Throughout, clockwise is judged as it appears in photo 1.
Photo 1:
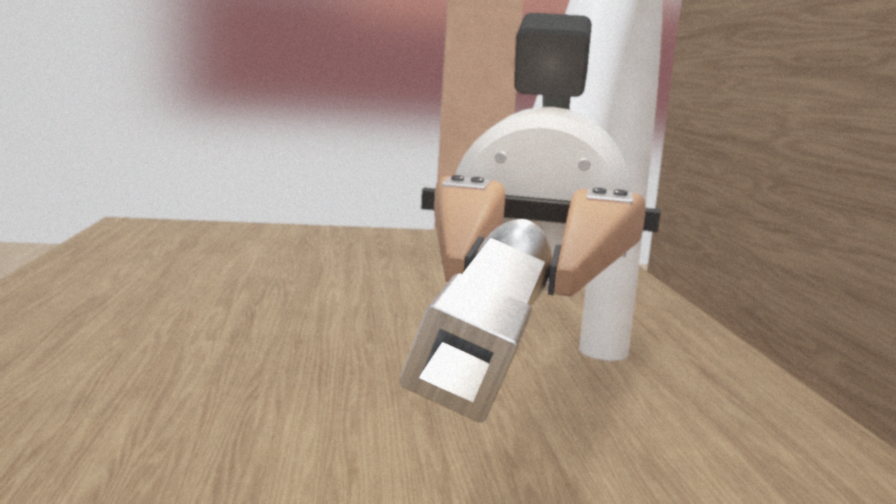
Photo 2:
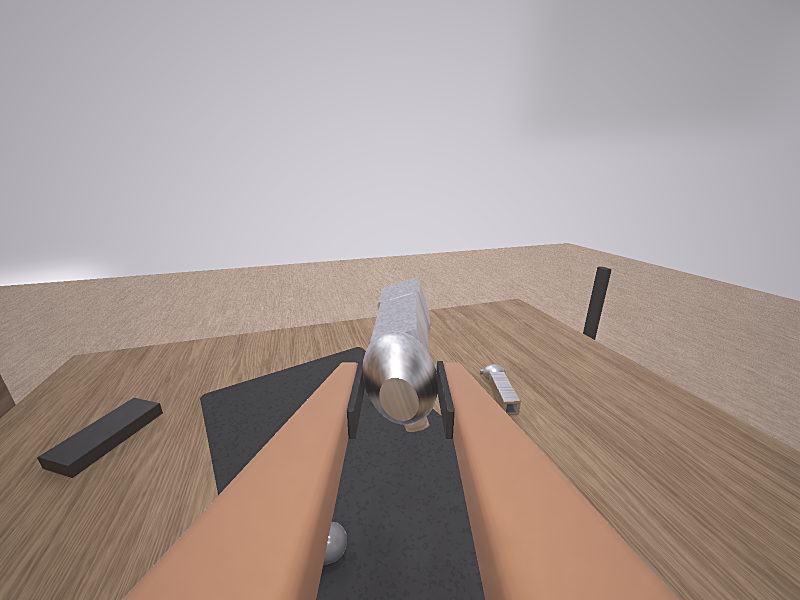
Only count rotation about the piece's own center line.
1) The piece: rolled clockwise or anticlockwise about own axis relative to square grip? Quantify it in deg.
Clockwise, 18°

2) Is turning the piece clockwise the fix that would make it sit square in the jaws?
No

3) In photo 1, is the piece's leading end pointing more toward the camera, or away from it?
Toward
